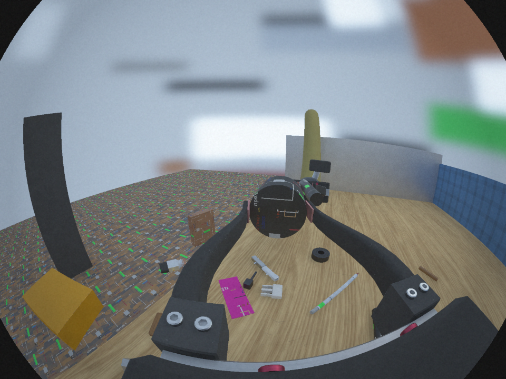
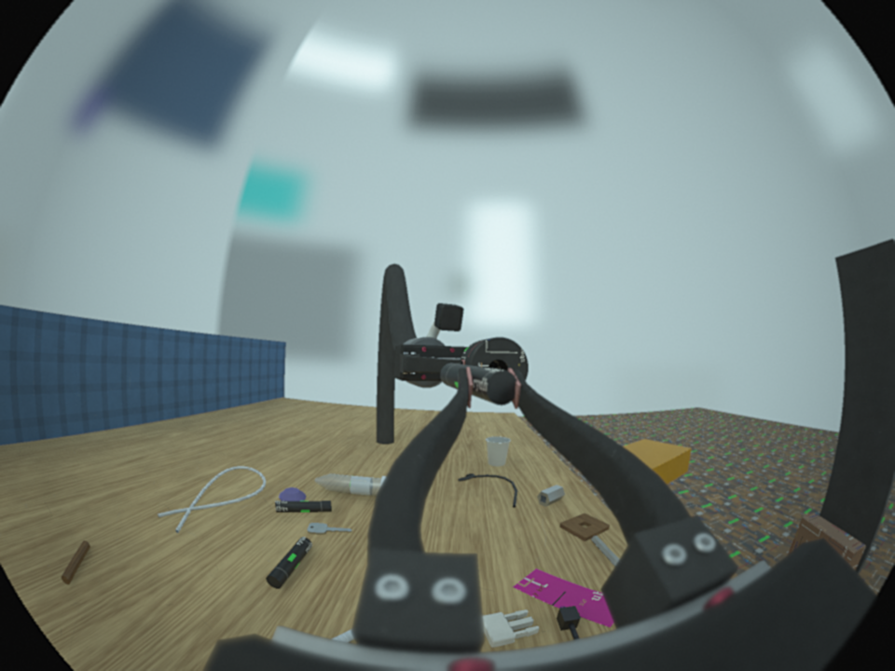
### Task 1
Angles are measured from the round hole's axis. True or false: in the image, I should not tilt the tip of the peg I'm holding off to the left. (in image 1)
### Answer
False
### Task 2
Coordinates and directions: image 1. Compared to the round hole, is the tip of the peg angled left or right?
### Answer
Right.
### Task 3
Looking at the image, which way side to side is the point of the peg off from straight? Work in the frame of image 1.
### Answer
Right
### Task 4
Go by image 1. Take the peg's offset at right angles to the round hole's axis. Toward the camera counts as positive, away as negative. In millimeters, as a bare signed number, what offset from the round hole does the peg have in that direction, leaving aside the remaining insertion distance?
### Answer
-10.5
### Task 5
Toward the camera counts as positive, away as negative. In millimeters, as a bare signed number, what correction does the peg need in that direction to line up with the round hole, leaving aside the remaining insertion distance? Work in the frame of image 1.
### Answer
10.5
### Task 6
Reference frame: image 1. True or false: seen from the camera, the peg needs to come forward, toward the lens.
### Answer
True
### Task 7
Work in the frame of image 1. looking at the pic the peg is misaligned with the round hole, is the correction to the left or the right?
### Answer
to the left
